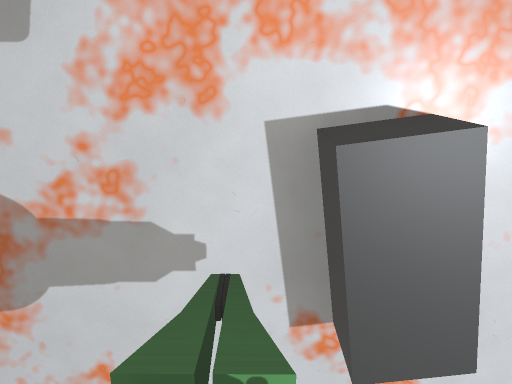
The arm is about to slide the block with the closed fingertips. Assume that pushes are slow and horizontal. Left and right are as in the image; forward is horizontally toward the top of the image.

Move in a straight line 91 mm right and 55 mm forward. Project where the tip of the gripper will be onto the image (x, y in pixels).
[449, 158]

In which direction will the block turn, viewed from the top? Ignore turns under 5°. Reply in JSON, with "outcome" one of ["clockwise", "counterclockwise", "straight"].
{"outcome": "clockwise"}
